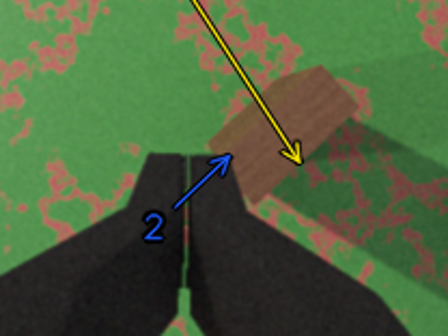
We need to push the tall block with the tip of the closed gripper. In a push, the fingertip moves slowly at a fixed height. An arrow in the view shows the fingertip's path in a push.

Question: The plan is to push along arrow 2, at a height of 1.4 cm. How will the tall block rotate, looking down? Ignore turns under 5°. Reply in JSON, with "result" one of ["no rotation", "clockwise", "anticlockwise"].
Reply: {"result": "no rotation"}
